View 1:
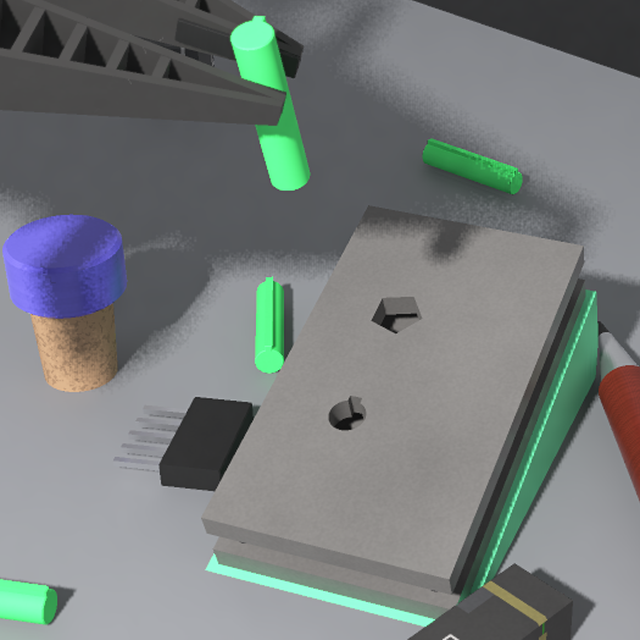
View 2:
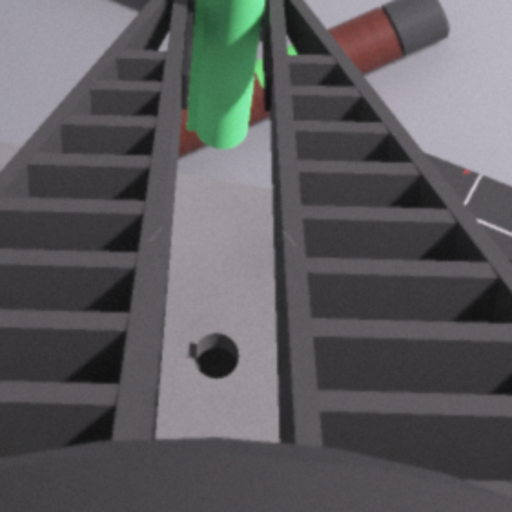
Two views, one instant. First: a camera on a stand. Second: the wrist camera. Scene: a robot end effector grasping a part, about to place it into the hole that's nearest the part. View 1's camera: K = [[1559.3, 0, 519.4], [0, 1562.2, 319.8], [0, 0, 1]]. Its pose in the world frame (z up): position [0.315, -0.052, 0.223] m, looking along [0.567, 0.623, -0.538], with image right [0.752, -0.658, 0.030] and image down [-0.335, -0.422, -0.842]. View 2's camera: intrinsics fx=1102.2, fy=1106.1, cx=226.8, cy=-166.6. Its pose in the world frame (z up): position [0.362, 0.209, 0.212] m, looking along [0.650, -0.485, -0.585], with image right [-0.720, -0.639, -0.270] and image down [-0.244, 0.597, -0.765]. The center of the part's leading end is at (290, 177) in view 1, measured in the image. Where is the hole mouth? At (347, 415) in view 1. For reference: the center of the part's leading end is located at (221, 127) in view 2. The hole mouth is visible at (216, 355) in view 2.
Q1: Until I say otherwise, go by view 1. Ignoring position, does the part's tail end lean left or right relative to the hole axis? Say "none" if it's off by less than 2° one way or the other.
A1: none

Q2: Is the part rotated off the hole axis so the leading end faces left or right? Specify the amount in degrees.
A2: Right, 1°

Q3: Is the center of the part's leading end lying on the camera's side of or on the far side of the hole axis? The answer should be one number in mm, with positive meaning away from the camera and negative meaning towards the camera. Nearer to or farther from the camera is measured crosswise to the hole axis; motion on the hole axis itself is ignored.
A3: 0.1

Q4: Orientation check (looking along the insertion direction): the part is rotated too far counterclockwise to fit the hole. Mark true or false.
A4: True

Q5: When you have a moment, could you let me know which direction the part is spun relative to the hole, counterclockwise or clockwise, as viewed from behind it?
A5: Counterclockwise

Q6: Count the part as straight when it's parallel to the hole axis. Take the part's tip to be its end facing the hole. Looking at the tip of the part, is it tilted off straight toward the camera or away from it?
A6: Away

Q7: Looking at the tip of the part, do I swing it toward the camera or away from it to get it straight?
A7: Toward

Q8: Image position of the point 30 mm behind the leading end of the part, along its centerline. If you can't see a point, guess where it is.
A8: (256, 50)

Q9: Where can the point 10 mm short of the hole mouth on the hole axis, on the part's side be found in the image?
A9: (340, 385)

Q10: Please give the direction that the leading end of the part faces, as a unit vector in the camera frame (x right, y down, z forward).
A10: [0.07, 0.62, 0.78]

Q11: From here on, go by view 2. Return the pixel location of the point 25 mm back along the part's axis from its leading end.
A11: (234, 8)

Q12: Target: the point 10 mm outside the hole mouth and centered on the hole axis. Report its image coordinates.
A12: (217, 329)

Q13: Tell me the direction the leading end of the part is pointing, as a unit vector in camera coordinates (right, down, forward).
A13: [-0.07, 0.75, 0.65]

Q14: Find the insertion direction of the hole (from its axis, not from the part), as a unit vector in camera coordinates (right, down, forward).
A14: [-0.02, 0.76, 0.65]

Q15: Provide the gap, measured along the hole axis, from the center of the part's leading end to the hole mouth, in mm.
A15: 69.4 mm

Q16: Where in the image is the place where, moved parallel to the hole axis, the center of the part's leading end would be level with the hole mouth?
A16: (216, 356)

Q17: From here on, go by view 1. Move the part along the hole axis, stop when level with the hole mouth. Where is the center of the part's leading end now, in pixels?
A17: (346, 415)
